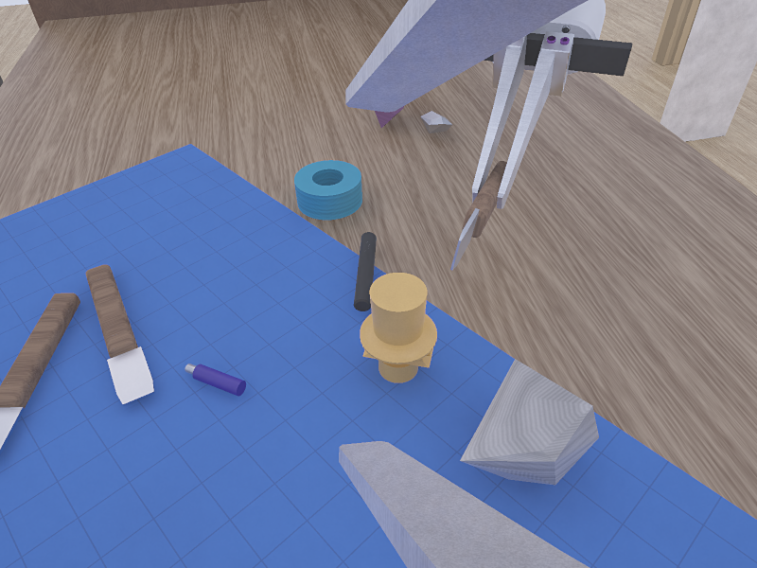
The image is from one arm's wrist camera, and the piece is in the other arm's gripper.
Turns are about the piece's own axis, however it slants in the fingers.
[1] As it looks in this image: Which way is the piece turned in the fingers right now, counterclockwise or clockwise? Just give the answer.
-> Clockwise
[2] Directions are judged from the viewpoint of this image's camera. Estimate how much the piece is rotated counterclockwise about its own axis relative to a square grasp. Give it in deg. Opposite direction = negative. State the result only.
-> -7
